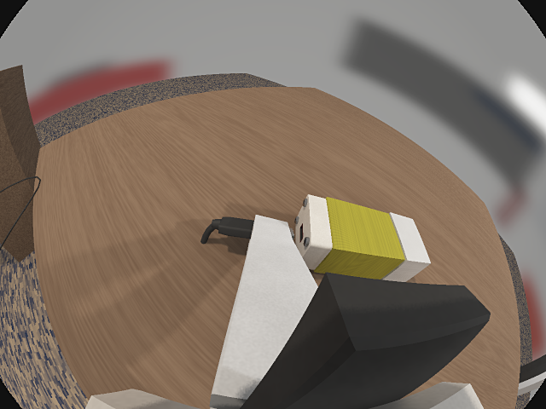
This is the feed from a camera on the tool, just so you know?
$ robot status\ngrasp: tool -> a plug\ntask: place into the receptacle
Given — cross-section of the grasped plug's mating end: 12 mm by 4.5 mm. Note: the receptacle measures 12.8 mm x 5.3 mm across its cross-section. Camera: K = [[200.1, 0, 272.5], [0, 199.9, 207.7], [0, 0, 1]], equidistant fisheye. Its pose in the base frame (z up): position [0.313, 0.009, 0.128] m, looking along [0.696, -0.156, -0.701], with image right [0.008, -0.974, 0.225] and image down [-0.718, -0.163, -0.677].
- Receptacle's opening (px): (301, 232)
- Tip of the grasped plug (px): (292, 234)
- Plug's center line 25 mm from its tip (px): (258, 230)
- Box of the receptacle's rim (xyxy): [300, 224, 302, 241]
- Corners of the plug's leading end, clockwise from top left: (292, 228), (294, 235), (293, 241), (290, 233)
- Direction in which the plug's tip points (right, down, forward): [0.98, 0.14, 0.12]
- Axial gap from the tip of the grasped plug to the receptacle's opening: 6.4 mm
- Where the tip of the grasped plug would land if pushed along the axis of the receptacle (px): (301, 236)
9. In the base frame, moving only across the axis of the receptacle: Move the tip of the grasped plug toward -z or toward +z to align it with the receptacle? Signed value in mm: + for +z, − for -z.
0.7
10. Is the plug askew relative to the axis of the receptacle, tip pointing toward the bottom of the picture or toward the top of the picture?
Up
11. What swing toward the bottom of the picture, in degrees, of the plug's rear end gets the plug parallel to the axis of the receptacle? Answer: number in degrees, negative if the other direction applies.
-4
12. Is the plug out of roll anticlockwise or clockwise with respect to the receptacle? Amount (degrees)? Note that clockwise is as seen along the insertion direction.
Hard to tell from this view: somewhere between 11° anticlockwise and 40° anticlockwise. A closer look or another angle would help.
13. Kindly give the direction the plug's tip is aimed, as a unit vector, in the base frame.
[-0.01, -1.00, 0.04]
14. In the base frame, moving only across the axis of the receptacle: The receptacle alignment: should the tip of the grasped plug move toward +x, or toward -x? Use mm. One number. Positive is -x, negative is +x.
-2.5
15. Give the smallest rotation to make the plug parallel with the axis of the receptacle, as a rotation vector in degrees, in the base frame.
[2, 0, -4]
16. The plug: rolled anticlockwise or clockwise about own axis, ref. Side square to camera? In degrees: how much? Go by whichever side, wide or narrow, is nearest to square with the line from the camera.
Unclear from this view: probably between 31° clockwise and 3° clockwise. A closer look or another angle would help.
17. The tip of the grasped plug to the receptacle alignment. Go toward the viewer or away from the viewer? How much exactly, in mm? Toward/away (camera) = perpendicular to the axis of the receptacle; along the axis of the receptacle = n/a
Can't tell exactly from this view: somewhere between 5.0 mm toward and 7.0 mm away. I'd look again from closer, or from another side.
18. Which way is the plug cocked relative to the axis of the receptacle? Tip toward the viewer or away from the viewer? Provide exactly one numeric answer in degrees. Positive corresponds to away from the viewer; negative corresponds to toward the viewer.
1
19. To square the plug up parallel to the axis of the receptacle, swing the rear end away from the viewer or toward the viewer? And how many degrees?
1° away
